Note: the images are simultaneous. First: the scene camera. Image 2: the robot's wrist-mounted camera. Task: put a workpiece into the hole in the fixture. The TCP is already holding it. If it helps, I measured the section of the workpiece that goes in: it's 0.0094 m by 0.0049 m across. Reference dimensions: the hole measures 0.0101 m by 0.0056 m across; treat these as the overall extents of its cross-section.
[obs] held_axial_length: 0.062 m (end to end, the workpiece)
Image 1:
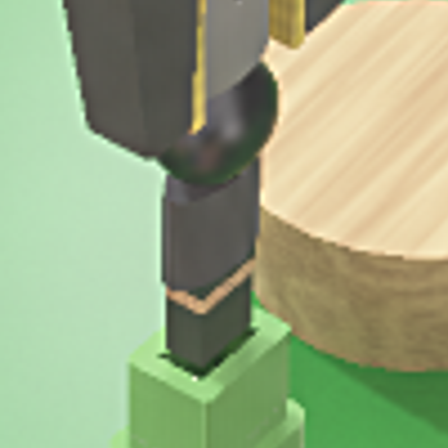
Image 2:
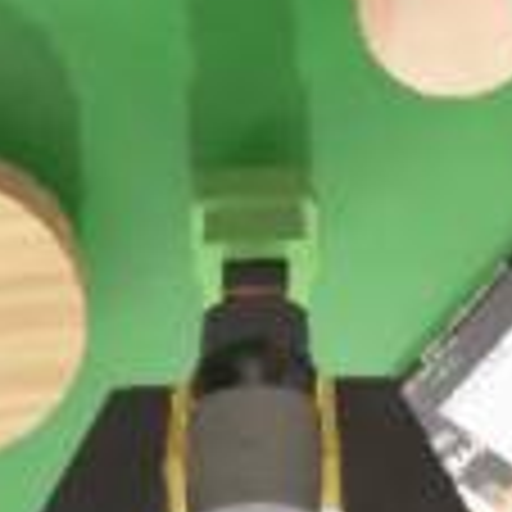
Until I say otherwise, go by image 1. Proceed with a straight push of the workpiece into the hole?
Yes. It's lined up and straight, so guide it straight in.
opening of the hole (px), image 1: [209, 343]
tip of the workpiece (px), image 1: [209, 337]
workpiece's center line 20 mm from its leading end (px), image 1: [212, 200]
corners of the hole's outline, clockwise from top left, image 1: [161, 356], [216, 308], [256, 329], [201, 378]
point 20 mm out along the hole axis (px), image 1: [212, 206]
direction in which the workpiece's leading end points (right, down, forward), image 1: [0.03, 0.74, 0.67]
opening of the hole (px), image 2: [255, 277]
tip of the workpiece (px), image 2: [255, 279]
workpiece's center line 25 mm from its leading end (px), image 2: [254, 359]
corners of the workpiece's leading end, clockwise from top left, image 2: [224, 266], [284, 264], [285, 292], [226, 295]
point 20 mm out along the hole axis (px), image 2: [254, 338]
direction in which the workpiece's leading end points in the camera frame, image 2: [-0.03, -0.28, 0.96]
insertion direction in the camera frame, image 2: [-0.03, -0.28, 0.96]
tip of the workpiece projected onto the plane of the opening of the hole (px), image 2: [255, 277]
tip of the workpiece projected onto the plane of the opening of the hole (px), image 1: [209, 343]
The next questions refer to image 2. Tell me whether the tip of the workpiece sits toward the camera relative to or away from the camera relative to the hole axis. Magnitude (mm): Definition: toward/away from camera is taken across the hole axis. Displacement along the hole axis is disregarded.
0.0 mm
